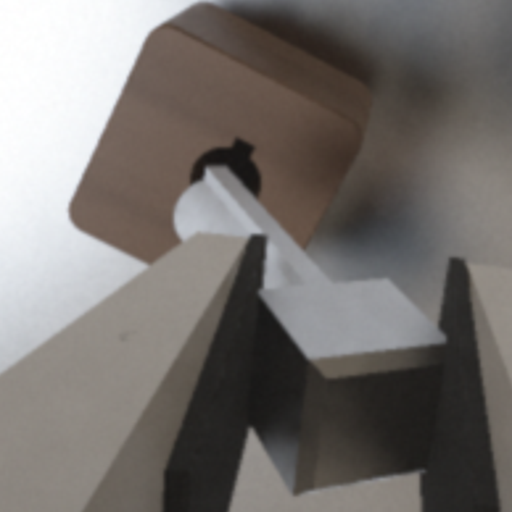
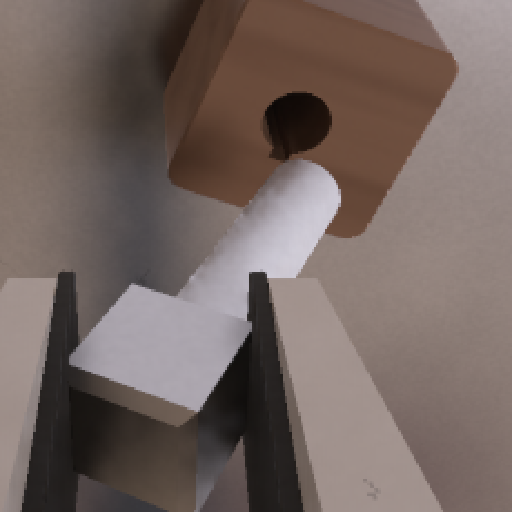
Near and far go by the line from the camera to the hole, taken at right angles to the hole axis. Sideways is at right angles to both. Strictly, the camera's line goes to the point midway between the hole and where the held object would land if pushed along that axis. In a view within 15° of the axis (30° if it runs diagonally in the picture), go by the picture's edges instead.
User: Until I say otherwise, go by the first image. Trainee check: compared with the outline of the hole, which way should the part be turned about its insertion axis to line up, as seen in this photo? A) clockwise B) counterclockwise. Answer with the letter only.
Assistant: A

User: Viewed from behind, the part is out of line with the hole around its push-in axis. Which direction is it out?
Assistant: Counterclockwise

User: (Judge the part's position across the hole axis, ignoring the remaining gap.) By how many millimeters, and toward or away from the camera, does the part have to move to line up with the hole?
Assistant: 1 mm away from the camera.

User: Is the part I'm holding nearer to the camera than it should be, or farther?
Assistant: It's nearer than it should be.

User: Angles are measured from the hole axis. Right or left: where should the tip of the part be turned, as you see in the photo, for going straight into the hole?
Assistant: right
